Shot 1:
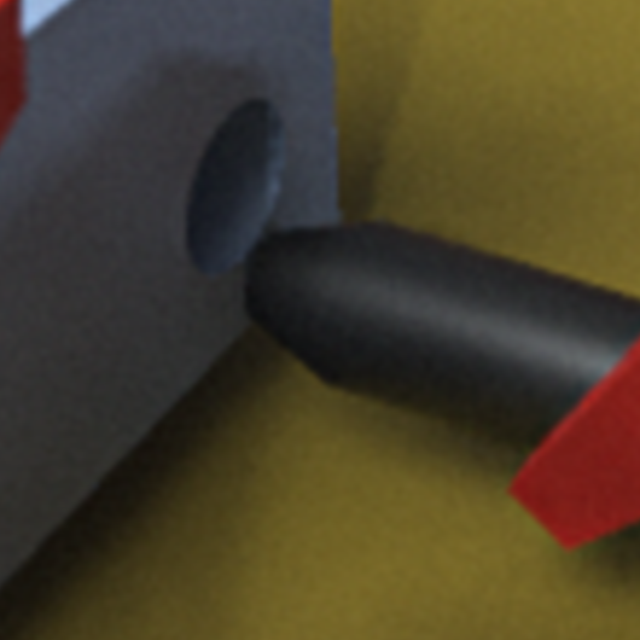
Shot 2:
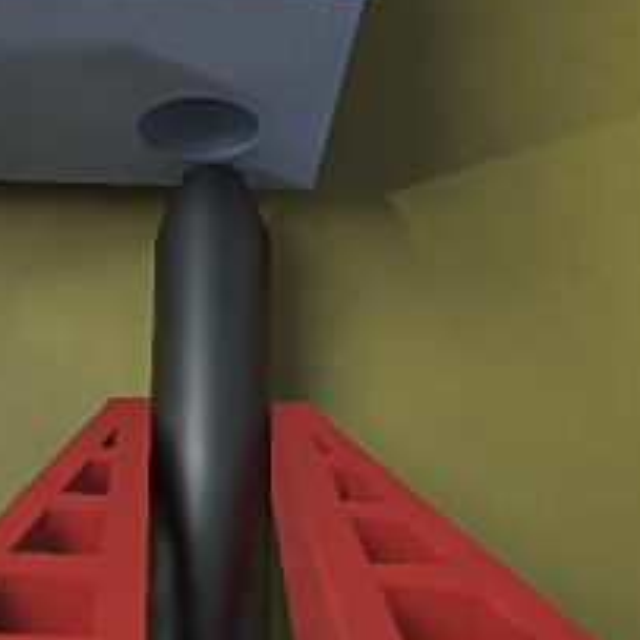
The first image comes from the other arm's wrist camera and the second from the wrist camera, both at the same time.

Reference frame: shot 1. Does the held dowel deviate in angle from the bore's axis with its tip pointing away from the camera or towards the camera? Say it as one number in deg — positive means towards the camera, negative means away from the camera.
0

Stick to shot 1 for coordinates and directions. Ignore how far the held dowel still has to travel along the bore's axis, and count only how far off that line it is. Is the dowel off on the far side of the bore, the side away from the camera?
Yes

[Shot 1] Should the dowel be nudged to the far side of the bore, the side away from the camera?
No
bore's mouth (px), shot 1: [236, 186]
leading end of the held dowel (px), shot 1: [269, 274]
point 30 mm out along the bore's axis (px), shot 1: [600, 297]
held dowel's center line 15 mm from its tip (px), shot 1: [442, 329]
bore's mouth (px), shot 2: [199, 129]
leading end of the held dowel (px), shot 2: [213, 178]
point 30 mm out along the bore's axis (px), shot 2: [194, 391]
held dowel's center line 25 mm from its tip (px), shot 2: [210, 384]
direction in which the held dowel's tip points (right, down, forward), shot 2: [0.04, -0.93, 0.37]
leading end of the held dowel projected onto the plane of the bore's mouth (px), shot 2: [213, 170]
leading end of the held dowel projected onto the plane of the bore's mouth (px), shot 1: [257, 271]
